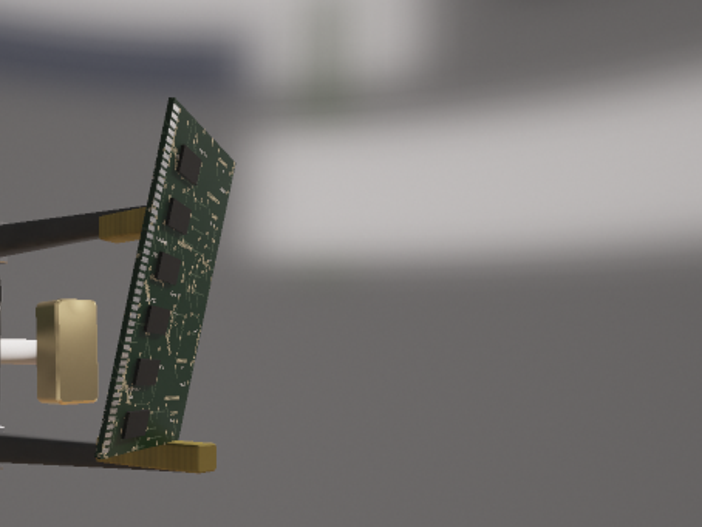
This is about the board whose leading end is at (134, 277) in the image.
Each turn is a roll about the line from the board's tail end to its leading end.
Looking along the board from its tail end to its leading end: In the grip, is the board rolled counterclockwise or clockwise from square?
Counterclockwise
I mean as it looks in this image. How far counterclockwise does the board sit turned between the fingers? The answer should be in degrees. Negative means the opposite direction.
-12.3
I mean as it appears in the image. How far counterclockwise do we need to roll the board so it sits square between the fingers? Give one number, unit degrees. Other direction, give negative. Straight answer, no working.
12.3
